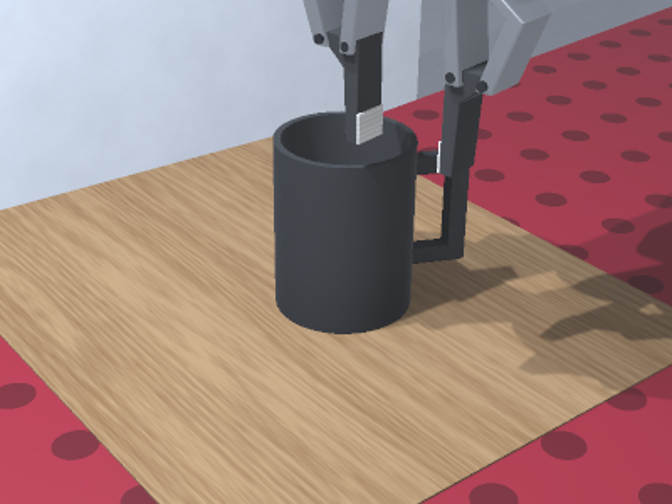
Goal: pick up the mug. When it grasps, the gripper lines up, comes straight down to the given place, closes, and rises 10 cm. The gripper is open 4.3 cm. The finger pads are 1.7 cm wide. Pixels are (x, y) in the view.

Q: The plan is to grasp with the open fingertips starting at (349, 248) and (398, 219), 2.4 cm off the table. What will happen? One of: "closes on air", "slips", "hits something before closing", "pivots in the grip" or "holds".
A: holds
